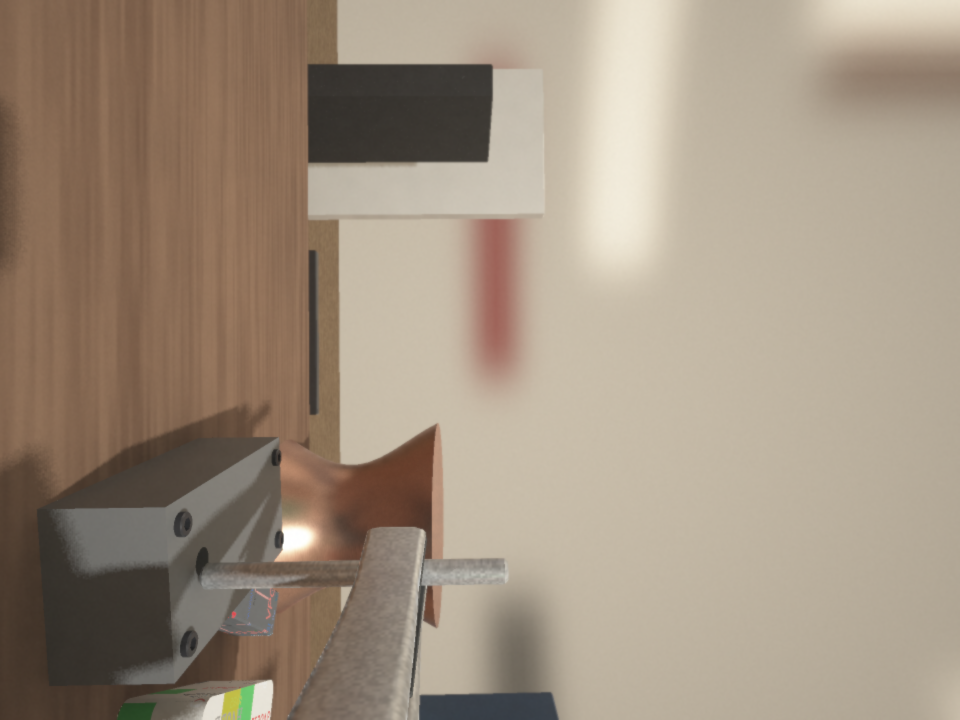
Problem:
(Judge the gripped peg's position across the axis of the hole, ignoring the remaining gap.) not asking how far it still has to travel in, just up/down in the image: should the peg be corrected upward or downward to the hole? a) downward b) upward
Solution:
b
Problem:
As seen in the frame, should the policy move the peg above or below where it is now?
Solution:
Above
